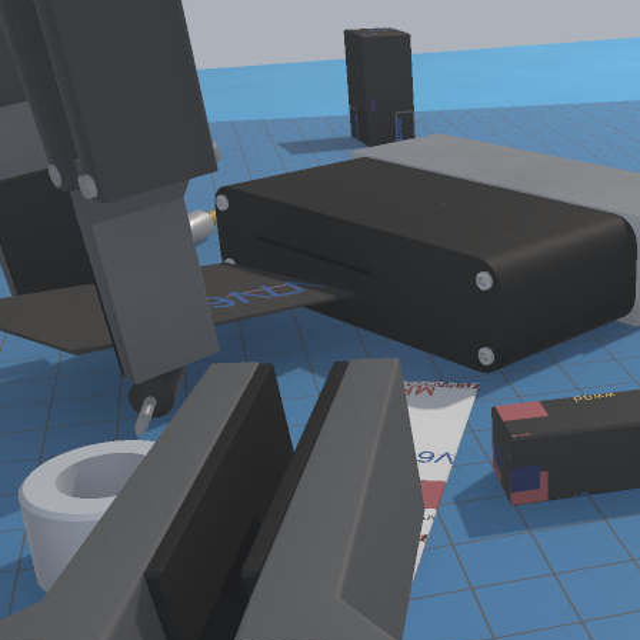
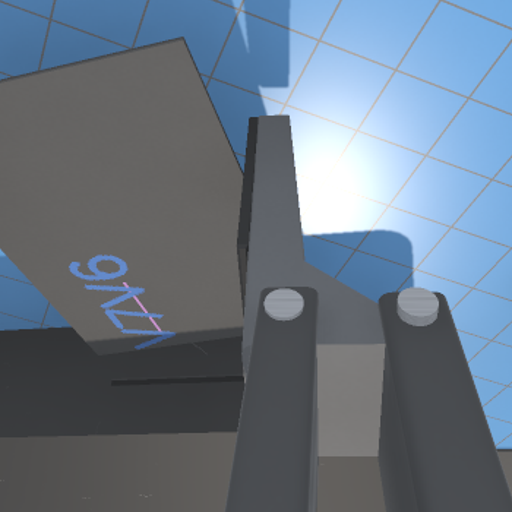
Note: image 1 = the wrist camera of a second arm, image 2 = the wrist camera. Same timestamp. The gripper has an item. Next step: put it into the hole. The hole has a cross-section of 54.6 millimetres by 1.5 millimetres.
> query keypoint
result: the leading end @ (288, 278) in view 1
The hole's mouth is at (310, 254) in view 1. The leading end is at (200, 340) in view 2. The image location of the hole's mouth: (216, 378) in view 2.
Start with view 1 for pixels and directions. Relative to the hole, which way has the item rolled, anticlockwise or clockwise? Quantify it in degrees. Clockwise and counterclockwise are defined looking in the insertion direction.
2° anticlockwise
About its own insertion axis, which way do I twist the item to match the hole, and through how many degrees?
Clockwise, through 2 degrees.
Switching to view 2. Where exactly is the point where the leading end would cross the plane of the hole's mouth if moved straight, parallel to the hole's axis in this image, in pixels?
(209, 364)
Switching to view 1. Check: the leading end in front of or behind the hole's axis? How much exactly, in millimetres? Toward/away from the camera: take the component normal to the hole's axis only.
0.7 mm in front
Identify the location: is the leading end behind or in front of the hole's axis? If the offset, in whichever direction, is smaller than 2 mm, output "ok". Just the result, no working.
ok
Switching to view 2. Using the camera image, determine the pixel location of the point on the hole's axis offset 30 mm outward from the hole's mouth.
(189, 301)
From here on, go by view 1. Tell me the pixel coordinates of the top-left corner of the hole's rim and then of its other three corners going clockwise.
(256, 235), (368, 271), (368, 276), (257, 240)
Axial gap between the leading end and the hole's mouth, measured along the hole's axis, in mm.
10.0 mm
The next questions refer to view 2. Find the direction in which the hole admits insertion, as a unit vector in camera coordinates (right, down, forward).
[0.17, 0.77, 0.61]
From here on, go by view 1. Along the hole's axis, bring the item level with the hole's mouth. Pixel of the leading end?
(316, 270)
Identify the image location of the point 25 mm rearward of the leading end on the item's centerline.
(219, 291)
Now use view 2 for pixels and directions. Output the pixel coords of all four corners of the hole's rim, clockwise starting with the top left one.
(114, 379), (323, 371), (323, 377), (113, 385)
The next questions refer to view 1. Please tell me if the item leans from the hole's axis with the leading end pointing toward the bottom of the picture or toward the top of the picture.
Down
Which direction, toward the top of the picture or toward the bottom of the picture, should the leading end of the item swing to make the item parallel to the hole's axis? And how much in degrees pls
4° up
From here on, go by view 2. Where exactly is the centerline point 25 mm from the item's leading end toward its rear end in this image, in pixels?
(163, 284)
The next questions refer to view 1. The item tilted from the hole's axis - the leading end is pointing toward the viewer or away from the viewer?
Away
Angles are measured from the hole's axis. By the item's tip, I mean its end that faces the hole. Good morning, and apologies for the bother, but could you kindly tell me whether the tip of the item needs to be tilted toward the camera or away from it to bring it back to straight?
Toward
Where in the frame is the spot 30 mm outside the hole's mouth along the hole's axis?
(222, 278)
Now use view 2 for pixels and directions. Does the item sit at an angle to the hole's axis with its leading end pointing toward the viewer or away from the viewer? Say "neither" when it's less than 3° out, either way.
Away
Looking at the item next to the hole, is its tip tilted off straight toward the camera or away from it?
Its tip is tilted off away from the camera.
